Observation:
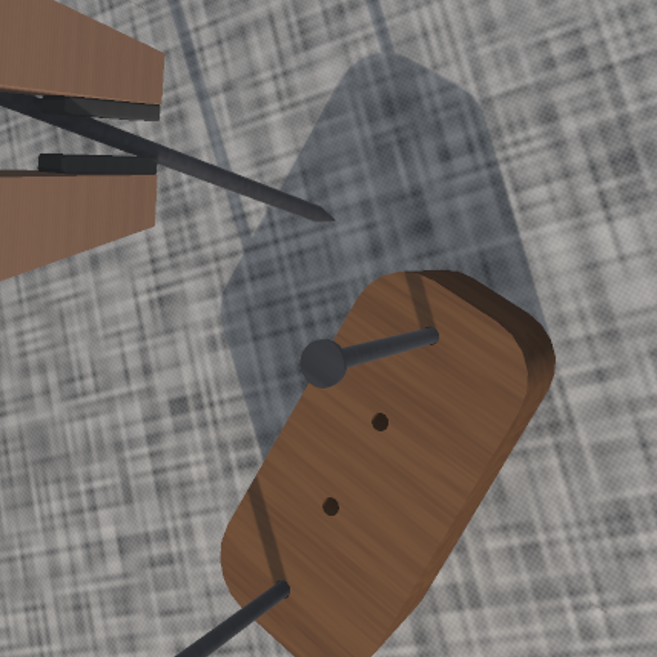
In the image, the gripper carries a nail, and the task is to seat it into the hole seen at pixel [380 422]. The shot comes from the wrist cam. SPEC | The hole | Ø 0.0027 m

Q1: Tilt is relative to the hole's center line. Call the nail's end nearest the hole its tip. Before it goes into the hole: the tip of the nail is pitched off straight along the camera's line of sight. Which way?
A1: Toward the lens
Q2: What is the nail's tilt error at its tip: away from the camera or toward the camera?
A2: The tip is off by 19.8° toward the camera.
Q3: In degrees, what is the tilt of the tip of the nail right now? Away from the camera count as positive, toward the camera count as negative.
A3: -19.8°
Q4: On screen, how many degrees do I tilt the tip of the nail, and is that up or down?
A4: 17.2°, up
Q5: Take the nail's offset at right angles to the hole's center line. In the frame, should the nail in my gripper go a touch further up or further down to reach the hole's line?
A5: down
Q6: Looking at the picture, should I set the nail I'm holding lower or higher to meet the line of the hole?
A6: lower
